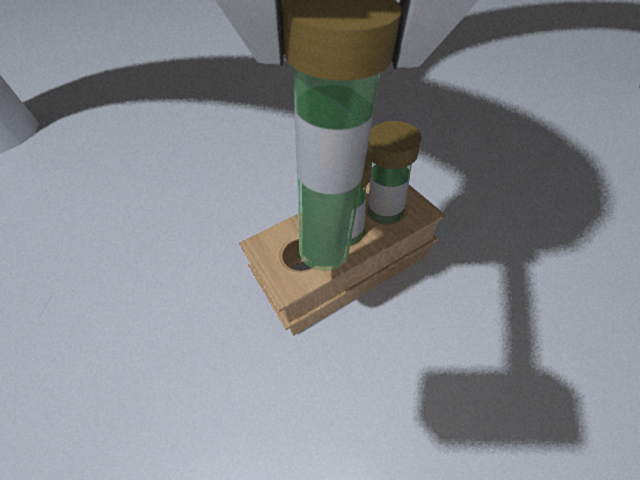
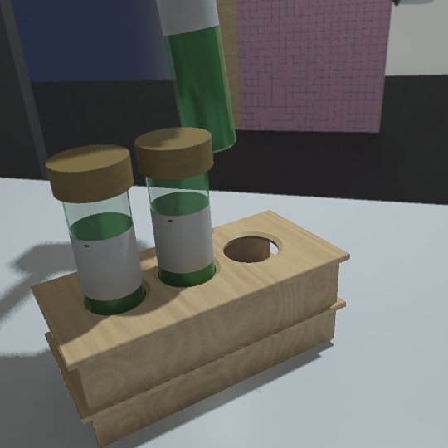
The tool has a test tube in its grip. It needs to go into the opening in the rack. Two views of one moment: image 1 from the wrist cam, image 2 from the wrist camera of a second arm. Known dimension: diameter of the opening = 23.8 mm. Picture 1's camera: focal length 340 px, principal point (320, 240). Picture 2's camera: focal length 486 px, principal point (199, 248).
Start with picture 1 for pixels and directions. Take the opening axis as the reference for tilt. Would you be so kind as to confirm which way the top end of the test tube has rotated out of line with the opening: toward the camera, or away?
Toward
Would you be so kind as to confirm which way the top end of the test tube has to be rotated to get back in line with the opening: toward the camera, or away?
Away
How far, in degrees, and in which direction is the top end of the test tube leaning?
6° to the right
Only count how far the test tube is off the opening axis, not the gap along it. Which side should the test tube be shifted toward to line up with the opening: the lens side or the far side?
the far side
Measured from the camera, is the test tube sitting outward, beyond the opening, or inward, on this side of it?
Inward
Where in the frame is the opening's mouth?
(302, 252)
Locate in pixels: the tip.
(324, 251)
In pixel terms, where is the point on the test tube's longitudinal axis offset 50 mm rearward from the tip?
(330, 166)
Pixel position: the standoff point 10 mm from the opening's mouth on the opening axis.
(300, 242)
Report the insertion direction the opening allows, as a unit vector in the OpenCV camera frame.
[0.07, 0.62, 0.78]
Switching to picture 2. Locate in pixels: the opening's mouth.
(250, 246)
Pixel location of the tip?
(211, 146)
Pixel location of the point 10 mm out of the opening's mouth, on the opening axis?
(249, 225)
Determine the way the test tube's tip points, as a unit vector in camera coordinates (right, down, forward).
[0.18, 0.87, 0.45]
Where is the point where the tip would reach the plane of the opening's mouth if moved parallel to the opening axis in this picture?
(216, 220)
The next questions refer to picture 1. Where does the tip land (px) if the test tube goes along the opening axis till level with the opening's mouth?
(328, 291)
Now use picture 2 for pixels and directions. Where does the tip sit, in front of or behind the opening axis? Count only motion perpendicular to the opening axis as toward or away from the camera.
behind
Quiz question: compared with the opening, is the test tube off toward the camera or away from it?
Away from it
